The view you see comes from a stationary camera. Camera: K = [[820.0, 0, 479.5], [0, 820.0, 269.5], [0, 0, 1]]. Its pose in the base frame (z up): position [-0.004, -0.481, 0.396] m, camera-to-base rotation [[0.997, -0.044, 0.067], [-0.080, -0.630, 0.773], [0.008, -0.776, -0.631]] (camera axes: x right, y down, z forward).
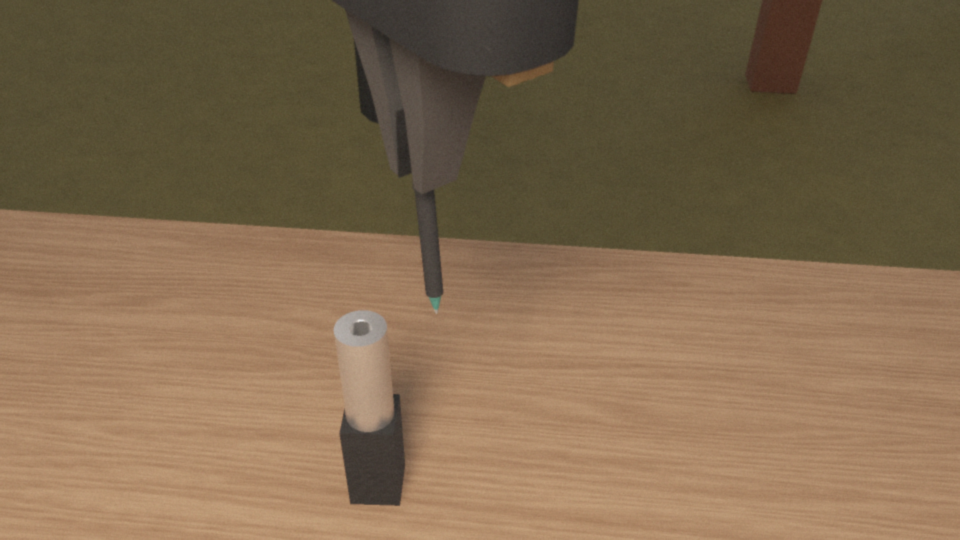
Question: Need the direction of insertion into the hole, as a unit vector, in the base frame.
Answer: [0.00, 0.00, -1.00]
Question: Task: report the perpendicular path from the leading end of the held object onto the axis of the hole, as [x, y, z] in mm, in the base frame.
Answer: [-34.2, 0.8, 0.0]
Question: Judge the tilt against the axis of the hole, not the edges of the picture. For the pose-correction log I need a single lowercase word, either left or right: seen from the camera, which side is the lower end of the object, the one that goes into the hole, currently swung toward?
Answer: right
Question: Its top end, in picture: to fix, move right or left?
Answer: right
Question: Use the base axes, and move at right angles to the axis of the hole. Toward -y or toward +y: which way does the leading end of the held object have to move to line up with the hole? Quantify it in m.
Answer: 0.001 m +y
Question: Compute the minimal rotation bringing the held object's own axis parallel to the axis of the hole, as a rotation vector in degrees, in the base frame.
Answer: [3, 3, 0]
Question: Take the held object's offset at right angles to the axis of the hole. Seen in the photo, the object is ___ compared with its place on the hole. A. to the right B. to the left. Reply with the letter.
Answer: A
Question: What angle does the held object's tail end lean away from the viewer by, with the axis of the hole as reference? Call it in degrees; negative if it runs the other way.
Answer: 3.5
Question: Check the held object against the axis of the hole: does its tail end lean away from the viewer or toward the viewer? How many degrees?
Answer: 3.5° away
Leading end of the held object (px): [436, 313]
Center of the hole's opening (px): [360, 328]
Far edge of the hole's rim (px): [360, 320]
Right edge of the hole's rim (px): [371, 327]
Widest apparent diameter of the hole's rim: 22 px
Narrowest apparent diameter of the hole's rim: 15 px
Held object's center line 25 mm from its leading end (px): [432, 267]
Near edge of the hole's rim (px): [360, 335]
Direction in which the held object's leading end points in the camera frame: [0.05, 0.81, 0.59]
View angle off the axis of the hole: 47.3°
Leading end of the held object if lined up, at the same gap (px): [359, 315]
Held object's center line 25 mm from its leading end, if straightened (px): [435, 269]
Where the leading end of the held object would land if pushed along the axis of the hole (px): [437, 325]
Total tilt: 4.4°
